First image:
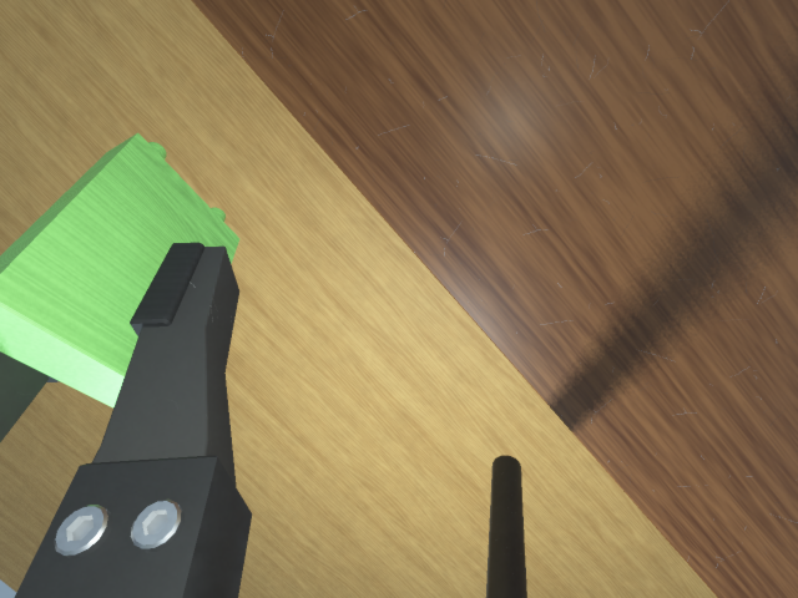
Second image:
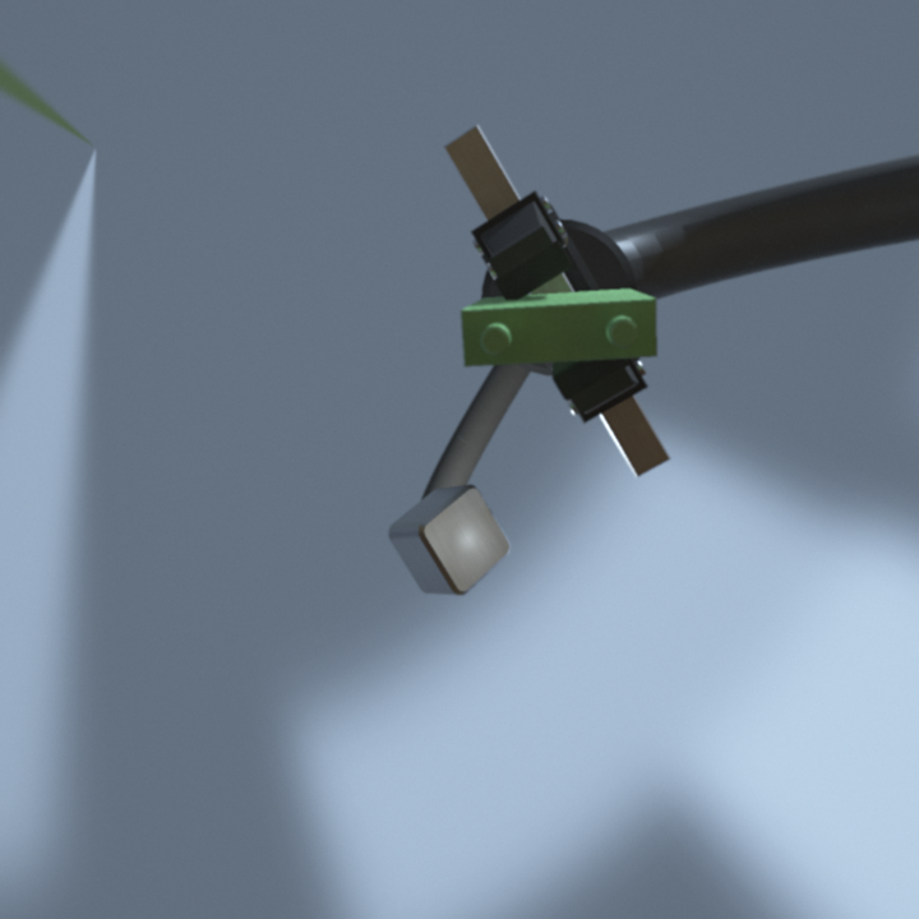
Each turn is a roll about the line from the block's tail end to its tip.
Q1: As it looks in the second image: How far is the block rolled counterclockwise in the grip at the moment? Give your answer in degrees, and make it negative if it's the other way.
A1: -27.8
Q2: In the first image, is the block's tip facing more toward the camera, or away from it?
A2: Away
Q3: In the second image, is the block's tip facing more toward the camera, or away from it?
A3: Toward
